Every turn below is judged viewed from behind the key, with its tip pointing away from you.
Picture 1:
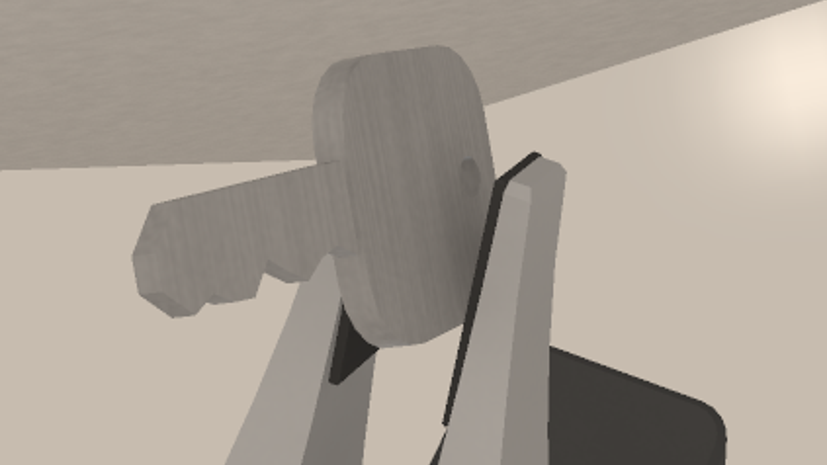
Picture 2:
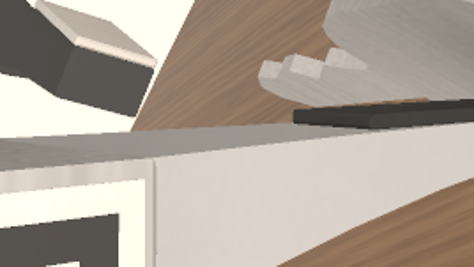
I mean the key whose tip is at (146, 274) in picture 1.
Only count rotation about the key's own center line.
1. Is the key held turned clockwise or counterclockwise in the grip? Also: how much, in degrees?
clockwise, 26.7°
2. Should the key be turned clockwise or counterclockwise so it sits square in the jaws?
counterclockwise
